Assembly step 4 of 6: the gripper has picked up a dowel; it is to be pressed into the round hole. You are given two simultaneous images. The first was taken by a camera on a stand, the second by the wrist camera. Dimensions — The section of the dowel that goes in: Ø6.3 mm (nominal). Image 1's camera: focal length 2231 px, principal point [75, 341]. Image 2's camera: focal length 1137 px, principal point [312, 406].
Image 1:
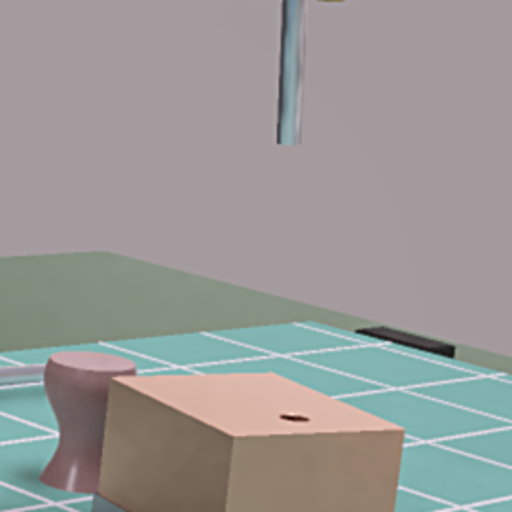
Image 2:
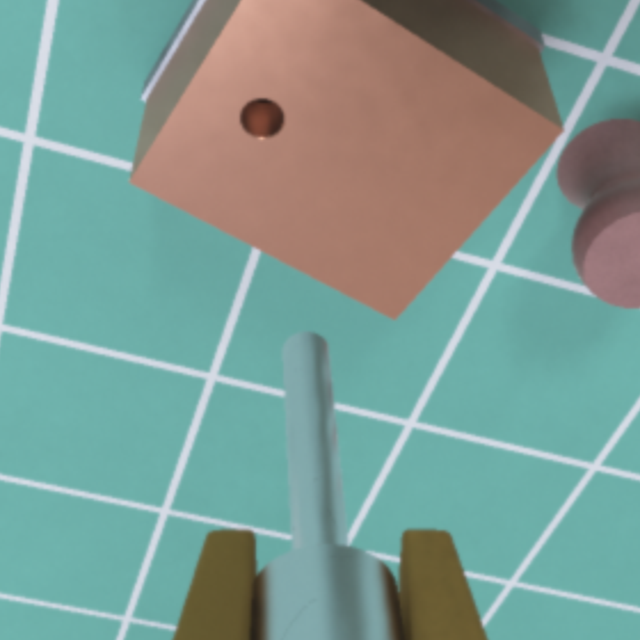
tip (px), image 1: [288, 143]
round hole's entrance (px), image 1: [294, 418]
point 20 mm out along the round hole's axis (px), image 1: [302, 344]
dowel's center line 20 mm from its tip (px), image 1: [292, 65]
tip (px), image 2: [305, 350]
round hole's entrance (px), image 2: [262, 118]
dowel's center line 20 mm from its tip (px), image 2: [312, 447]
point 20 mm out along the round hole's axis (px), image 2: [258, 177]
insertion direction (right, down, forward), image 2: [0.00, -0.69, 0.73]
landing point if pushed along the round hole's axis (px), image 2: [307, 92]
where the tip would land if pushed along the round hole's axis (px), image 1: [257, 415]
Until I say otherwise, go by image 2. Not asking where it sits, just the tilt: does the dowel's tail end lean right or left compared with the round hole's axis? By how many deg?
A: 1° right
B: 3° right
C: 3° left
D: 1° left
B
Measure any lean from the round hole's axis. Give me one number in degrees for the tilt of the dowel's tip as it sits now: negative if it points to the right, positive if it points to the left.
+3°
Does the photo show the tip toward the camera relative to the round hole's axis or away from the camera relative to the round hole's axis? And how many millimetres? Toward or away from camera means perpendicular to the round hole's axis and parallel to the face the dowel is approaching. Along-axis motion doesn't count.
5.8 mm toward
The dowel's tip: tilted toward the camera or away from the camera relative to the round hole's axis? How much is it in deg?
5° away
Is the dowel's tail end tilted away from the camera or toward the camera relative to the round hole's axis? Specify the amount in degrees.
5° toward
